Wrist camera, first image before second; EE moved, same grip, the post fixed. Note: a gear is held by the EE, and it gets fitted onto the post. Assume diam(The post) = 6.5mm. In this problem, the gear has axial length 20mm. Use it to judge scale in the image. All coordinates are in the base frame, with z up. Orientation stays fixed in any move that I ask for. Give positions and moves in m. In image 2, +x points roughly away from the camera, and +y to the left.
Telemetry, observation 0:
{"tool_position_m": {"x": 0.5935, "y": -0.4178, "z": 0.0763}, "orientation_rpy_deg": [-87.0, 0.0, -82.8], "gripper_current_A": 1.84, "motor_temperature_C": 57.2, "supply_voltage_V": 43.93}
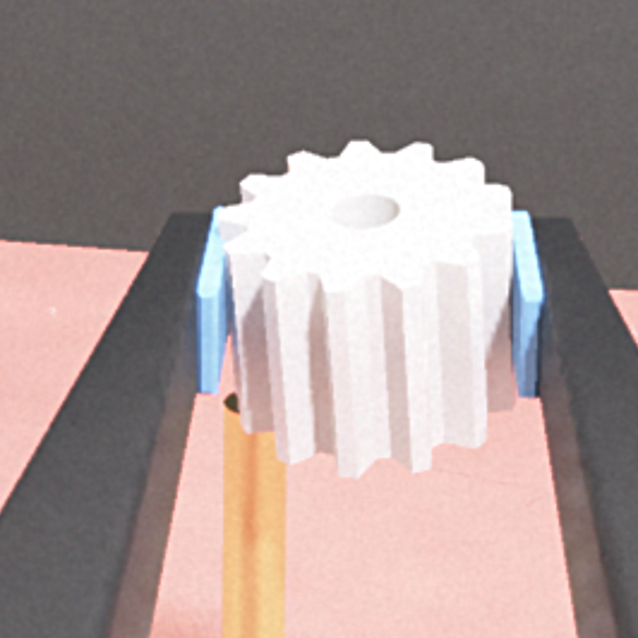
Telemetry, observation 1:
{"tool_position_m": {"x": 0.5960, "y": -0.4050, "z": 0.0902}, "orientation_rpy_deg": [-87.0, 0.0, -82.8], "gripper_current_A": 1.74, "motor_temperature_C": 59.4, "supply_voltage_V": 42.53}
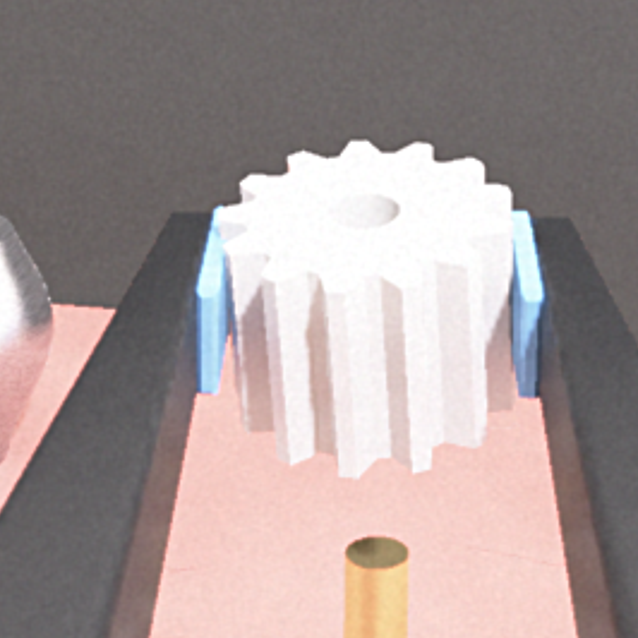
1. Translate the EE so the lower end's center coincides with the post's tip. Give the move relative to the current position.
{"x": -0.0018, "y": -0.0005, "z": -0.0166}
